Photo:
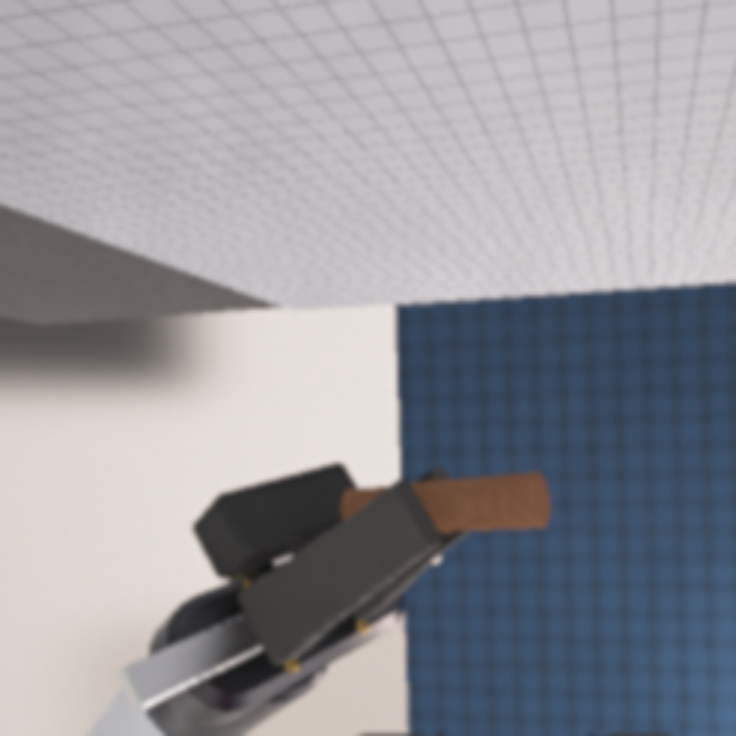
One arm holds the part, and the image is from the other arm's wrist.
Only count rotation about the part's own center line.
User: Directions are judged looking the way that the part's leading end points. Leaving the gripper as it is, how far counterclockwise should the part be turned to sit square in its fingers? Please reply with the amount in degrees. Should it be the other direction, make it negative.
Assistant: -5
